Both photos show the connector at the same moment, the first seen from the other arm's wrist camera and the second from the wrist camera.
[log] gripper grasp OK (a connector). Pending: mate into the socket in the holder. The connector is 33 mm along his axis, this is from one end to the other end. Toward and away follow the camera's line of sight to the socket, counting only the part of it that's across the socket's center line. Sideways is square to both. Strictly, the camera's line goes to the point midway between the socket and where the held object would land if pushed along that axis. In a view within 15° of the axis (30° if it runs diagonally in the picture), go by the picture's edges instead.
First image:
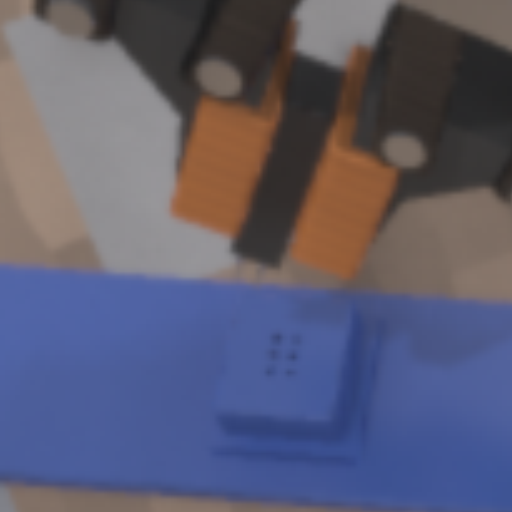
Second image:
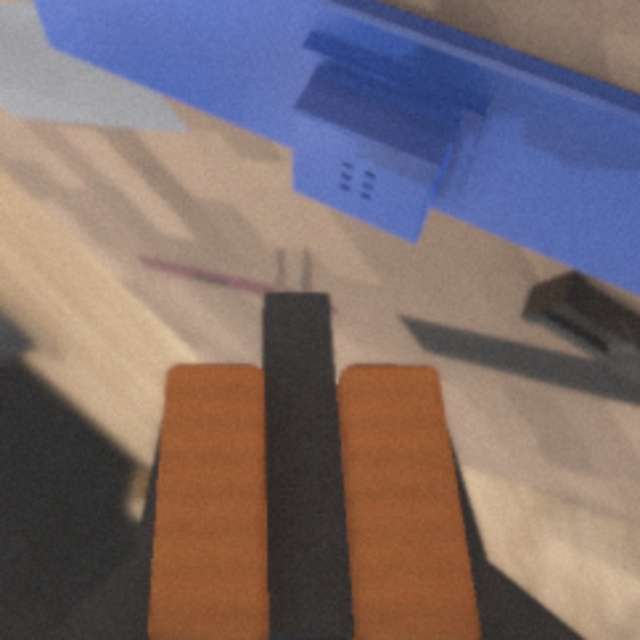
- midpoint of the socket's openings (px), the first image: (283,354)
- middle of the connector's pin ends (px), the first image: (249,266)
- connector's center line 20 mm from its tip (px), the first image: (287,160)
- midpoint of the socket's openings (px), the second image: (357,181)
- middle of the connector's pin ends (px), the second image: (292,265)
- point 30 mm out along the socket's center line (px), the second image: (231,439)
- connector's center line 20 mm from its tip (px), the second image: (300,471)
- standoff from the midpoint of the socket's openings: 14 mm
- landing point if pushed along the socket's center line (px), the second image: (347,157)
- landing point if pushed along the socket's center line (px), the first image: (278,325)
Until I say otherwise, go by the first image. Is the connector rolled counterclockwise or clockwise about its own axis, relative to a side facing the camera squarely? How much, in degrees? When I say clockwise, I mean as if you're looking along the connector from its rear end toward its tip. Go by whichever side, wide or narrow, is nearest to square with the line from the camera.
Unclear from this view: probably between 0° and 32° counterclockwise. A closer look or another angle would help.
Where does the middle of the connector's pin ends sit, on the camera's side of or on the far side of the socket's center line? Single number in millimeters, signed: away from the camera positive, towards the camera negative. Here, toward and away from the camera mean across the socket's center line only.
5
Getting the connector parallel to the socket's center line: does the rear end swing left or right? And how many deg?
29° left
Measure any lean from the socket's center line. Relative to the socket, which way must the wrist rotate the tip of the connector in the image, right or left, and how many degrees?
Right, 29 degrees
